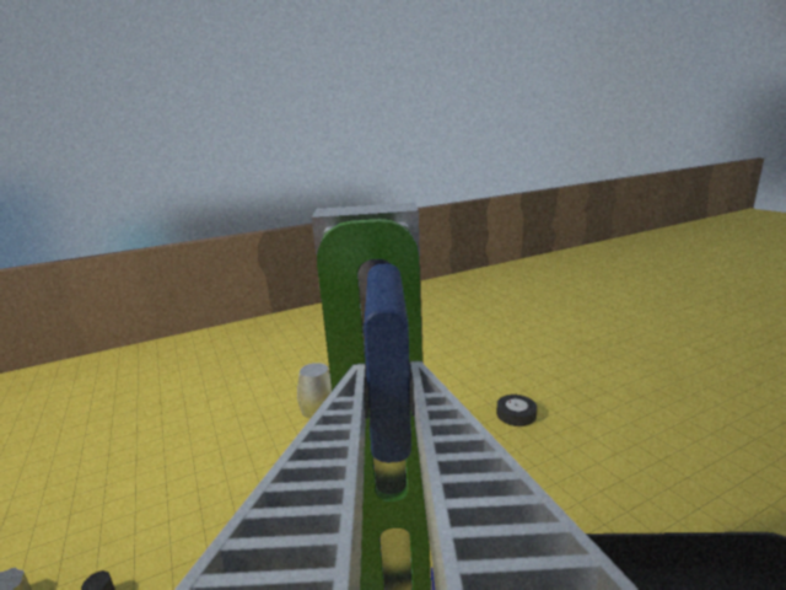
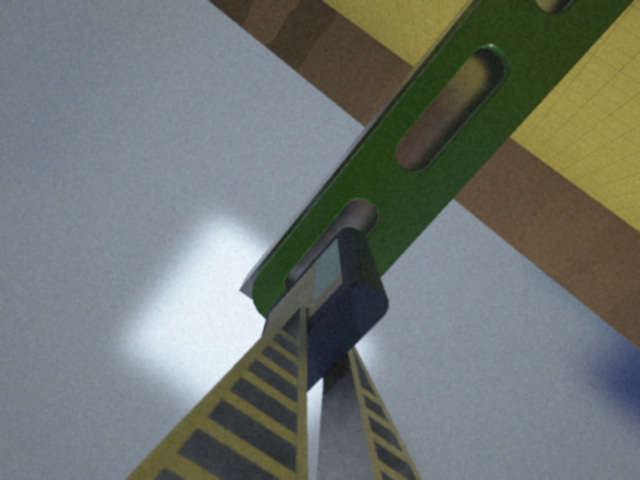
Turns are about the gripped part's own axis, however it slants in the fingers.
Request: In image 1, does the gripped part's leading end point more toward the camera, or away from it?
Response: Away
